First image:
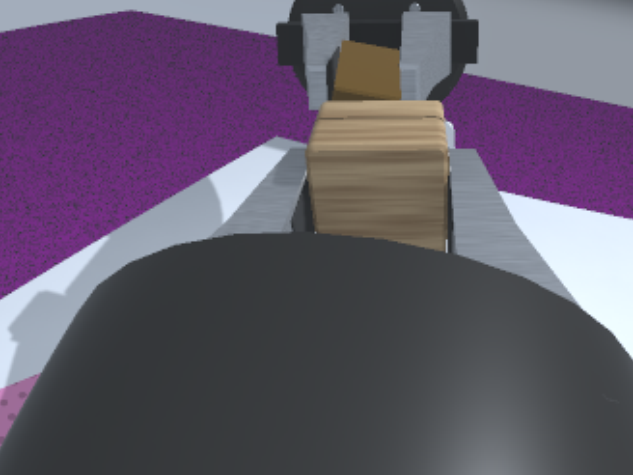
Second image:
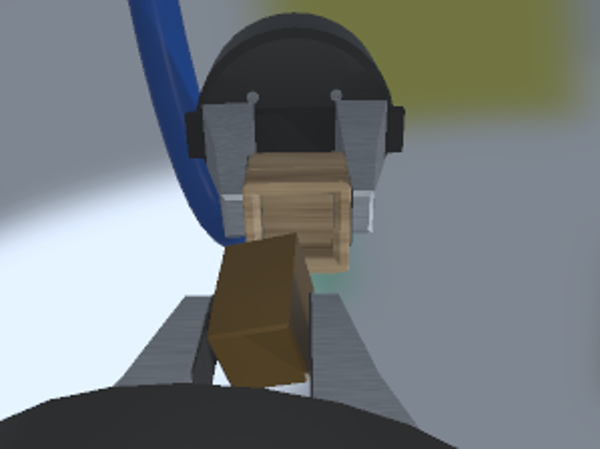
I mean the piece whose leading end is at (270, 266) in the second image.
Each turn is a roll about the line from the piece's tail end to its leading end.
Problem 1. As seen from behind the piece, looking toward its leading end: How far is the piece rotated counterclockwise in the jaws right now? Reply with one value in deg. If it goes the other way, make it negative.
13.1
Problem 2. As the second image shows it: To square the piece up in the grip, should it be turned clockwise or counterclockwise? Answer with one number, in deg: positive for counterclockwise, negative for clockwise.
-13.1
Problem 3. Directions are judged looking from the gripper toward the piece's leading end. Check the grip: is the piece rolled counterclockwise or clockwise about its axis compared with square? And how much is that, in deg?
13.1° counterclockwise
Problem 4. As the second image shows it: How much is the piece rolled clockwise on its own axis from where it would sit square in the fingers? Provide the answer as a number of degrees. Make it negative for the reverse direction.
-13.1
